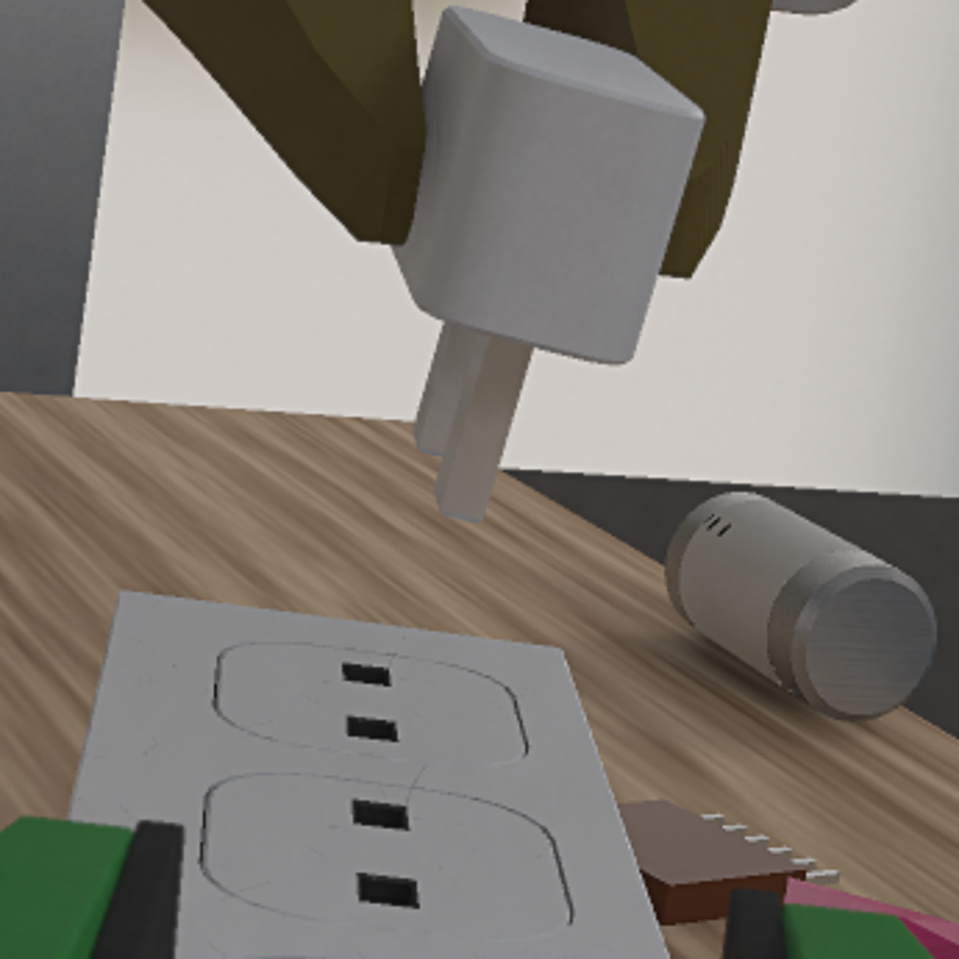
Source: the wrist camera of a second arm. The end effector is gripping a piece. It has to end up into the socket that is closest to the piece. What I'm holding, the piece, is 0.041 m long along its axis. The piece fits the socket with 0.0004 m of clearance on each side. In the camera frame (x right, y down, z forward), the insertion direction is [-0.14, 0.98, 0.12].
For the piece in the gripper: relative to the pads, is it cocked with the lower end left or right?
left
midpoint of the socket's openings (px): [383, 851]
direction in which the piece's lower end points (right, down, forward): [-0.27, 0.95, 0.16]
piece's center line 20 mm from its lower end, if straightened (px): [475, 267]
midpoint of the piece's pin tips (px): [444, 478]
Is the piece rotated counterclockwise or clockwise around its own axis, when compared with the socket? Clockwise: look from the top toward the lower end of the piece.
counterclockwise
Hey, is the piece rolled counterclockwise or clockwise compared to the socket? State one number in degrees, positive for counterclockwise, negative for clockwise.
3
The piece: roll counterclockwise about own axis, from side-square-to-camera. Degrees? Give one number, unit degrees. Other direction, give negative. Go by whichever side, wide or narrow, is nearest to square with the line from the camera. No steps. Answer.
10
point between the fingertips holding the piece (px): [537, 208]
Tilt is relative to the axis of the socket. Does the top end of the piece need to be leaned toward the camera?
No
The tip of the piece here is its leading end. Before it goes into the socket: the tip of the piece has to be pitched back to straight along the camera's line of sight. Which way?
Toward the lens
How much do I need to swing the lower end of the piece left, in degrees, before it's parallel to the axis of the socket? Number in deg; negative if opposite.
-8
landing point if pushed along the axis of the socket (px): [388, 854]
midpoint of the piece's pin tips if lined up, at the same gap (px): [439, 476]
